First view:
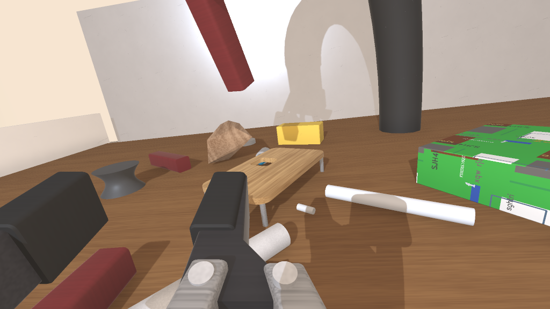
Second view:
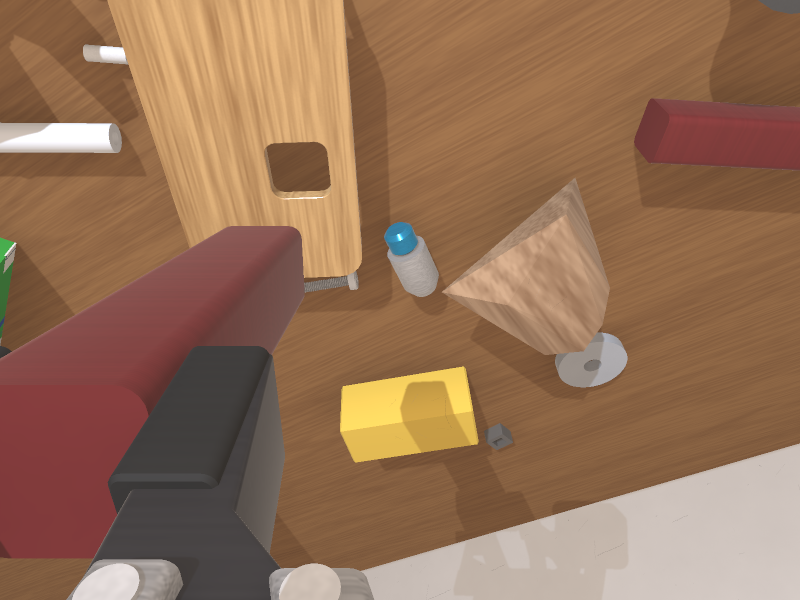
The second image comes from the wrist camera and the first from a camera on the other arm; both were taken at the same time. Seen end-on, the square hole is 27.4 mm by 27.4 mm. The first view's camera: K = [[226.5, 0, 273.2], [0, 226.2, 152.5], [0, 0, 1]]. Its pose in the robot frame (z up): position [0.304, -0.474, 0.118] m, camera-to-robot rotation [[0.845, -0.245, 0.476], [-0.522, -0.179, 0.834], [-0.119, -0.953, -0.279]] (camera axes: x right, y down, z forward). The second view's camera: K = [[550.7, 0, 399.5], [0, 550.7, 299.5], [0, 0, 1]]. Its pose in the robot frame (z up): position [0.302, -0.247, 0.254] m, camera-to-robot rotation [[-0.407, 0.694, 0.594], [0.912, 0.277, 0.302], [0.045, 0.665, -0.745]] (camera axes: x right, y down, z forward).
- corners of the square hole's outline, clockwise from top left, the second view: (262, 144), (326, 142), (332, 196), (273, 199)
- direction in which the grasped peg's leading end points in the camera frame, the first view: [0.30, 0.74, 0.60]
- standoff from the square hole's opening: 94.3 mm
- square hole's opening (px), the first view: (263, 161)
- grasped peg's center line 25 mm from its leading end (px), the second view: (239, 289)
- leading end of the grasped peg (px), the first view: (241, 85)
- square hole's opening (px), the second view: (298, 171)
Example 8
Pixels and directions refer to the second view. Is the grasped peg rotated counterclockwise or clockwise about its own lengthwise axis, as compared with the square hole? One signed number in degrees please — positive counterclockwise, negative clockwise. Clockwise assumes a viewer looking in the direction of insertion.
-1
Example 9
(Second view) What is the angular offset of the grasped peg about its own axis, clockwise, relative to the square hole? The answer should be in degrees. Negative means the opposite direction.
1
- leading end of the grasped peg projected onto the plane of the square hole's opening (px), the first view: (253, 167)
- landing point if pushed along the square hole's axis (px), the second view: (294, 129)
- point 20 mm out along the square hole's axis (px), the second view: (294, 194)
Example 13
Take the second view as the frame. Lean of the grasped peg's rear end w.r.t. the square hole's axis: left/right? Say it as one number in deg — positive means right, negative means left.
-9
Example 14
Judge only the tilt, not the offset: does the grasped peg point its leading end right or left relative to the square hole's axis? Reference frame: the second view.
right
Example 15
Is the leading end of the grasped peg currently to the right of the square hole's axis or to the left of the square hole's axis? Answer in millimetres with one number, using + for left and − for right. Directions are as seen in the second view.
5.6
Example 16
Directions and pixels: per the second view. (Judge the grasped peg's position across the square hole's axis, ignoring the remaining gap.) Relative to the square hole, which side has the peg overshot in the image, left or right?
Left
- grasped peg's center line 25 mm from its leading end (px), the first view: (231, 63)
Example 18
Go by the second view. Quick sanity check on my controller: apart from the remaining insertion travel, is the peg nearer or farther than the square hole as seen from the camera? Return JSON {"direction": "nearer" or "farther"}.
{"direction": "nearer"}
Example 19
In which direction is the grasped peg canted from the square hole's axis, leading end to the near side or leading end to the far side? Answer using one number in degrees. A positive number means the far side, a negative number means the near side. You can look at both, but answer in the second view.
23
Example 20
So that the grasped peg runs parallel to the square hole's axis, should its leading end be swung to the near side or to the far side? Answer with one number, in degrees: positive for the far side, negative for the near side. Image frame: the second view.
-23
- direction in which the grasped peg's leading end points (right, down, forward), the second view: [0.00, -0.30, 0.95]
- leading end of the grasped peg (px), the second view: (262, 266)
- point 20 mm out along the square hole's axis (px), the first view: (261, 146)
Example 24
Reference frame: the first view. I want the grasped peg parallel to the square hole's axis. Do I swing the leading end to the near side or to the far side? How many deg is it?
20° to the near side
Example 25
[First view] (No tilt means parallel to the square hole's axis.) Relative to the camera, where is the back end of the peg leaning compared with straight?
Toward the camera
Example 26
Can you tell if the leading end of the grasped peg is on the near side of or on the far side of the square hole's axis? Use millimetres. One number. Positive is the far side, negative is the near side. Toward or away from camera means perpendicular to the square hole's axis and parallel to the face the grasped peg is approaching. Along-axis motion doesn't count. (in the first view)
-15.0
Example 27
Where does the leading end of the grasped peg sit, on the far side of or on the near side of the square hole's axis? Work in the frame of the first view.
near side
